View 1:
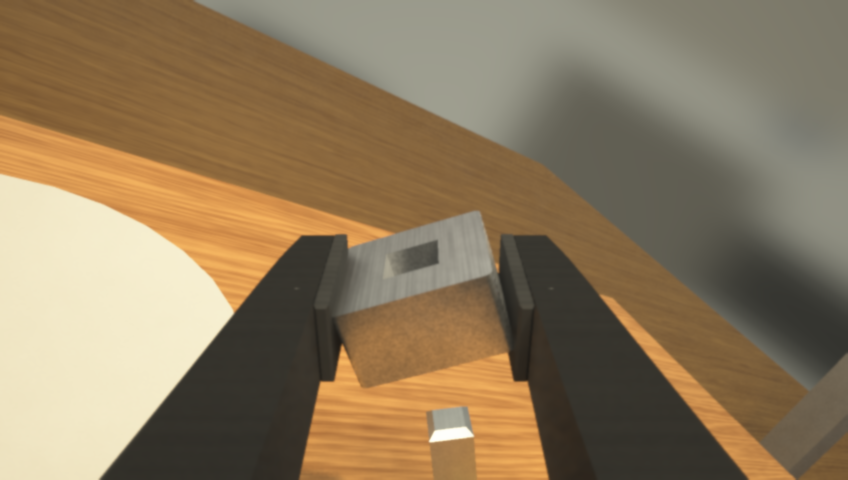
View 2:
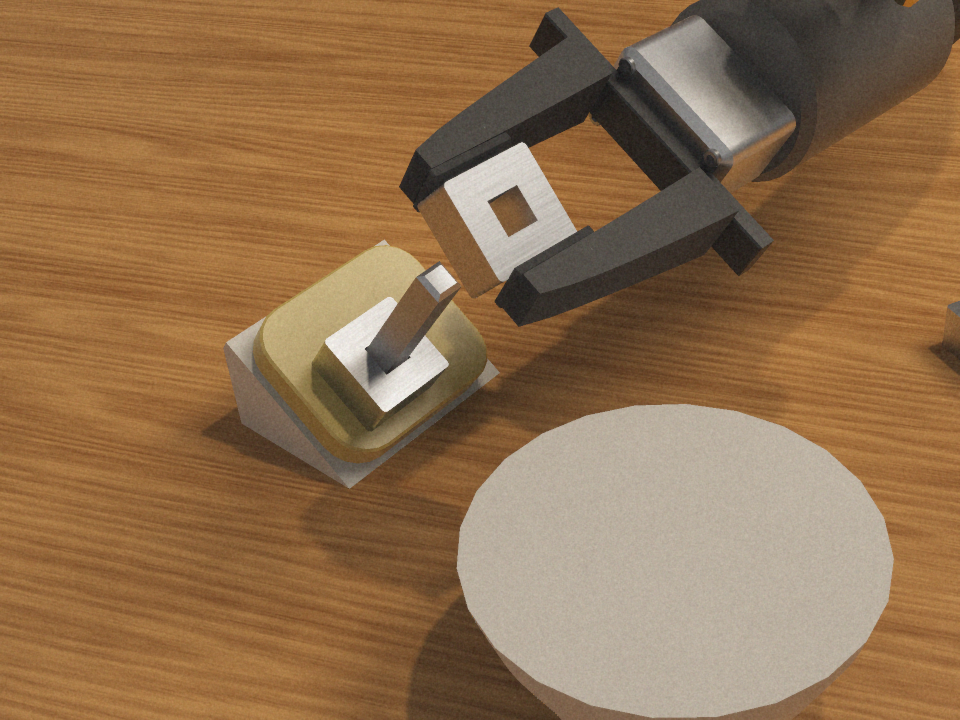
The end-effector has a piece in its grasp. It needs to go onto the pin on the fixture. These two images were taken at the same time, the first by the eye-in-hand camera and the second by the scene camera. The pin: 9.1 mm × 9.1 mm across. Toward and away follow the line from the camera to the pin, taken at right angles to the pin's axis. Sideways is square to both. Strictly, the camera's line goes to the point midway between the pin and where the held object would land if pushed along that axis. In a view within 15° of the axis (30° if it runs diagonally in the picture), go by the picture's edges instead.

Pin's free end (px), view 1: (448, 418)
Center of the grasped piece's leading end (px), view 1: (436, 327)
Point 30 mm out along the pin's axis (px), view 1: (436, 294)
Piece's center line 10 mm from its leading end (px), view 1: (419, 282)
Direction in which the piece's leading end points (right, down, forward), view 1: [0.30, 0.87, 0.39]
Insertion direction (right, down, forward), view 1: [0.09, 0.90, 0.43]
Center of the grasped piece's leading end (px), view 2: (483, 230)
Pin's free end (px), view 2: (440, 279)
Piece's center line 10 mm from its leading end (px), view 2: (502, 217)
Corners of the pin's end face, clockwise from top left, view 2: (424, 275), (441, 264), (456, 282), (440, 294)
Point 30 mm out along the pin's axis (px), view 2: (482, 221)
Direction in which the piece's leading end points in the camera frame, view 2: [-0.46, 0.24, 0.85]
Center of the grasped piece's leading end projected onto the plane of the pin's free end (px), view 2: (449, 276)
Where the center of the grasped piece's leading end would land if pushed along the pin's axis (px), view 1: (445, 428)

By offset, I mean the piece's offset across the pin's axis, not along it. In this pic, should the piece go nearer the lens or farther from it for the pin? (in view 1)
Farther

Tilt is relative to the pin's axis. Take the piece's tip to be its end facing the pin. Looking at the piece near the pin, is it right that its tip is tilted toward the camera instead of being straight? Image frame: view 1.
Yes

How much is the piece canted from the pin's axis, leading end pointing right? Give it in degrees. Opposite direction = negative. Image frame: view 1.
12

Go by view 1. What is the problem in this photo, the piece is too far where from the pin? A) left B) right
A

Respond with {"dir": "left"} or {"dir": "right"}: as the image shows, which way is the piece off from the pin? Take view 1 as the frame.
{"dir": "left"}

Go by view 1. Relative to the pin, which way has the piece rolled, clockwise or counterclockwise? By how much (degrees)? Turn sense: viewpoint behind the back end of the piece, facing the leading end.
4 deg clockwise

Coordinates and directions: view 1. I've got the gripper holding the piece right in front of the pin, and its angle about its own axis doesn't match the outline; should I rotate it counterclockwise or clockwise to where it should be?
Rotate it 4° counterclockwise.
